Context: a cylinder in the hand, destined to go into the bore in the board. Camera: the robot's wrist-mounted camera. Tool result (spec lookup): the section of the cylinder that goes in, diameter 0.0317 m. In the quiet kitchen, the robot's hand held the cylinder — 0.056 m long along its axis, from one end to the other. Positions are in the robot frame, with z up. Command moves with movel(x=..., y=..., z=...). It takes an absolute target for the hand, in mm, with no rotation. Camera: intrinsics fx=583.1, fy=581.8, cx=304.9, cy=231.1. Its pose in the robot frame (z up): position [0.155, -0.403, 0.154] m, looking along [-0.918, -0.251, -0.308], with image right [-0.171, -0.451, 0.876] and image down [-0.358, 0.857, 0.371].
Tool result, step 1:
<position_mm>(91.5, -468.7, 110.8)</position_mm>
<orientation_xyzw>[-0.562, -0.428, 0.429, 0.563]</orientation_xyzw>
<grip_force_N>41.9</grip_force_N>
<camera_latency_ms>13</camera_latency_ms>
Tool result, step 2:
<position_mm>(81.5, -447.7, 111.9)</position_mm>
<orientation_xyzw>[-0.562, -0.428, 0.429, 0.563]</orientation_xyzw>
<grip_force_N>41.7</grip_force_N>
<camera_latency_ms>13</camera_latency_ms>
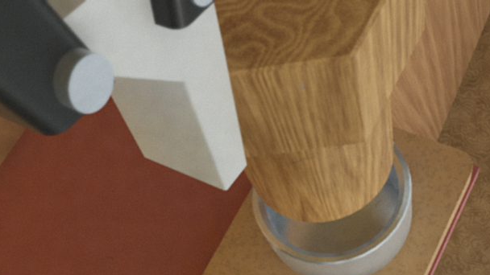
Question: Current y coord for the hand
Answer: -447.7 mm

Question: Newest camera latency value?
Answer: 13 ms
